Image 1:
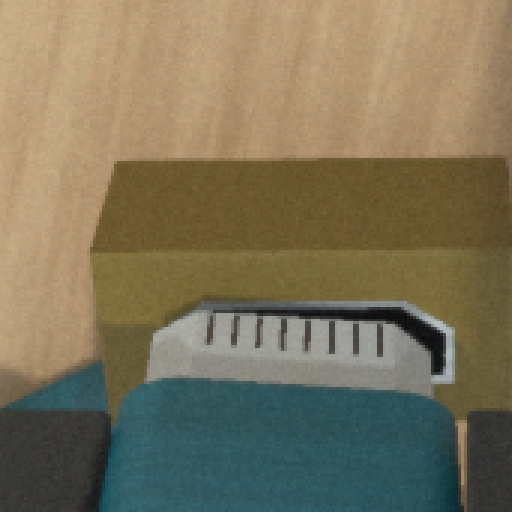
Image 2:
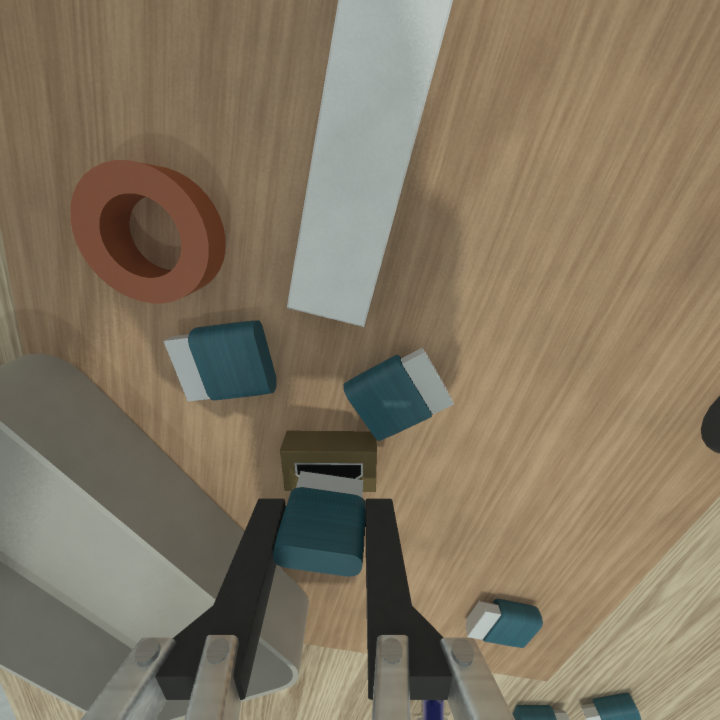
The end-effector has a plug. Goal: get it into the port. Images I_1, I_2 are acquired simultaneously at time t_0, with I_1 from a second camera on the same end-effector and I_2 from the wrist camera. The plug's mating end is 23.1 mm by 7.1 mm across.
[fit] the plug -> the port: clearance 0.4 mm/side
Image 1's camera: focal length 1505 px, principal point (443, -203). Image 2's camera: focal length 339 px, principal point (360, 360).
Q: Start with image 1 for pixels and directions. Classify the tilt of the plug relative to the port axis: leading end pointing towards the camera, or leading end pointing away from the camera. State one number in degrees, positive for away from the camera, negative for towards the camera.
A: 0
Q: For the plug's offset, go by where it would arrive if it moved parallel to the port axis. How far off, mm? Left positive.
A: 1.2 mm
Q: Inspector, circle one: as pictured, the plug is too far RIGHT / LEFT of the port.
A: Left
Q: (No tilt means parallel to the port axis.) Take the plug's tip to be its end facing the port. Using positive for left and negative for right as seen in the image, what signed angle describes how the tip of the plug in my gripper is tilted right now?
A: 2°
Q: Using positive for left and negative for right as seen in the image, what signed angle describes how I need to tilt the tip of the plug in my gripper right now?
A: -2°
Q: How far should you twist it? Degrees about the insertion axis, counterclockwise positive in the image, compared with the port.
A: +8
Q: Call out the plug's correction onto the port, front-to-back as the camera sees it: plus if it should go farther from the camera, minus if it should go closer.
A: +2.0 mm
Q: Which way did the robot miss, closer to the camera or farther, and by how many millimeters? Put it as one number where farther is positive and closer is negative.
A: -2.0 mm
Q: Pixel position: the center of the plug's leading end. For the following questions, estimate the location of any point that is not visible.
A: (292, 347)
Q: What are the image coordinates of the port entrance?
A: (306, 342)
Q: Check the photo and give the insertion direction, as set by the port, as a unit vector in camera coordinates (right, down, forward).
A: [-0.02, -0.41, 0.91]
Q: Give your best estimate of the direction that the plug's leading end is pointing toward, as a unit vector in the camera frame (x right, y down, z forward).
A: [-0.05, -0.41, 0.91]
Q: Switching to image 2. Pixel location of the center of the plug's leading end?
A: (331, 482)
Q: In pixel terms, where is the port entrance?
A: (329, 472)
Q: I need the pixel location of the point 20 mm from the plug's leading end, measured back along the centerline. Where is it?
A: (323, 529)
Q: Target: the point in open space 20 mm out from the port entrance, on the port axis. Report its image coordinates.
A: (323, 517)
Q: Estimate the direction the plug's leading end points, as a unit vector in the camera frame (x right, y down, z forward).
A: [0.05, -0.42, 0.91]
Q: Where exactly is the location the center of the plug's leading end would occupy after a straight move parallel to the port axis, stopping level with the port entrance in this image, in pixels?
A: (331, 477)
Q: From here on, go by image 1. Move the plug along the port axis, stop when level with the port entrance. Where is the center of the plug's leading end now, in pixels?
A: (294, 324)
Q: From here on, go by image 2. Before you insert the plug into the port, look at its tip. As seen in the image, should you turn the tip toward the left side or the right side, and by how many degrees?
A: The left side, 2 degrees
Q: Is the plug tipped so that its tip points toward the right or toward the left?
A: Its tip points toward the right.
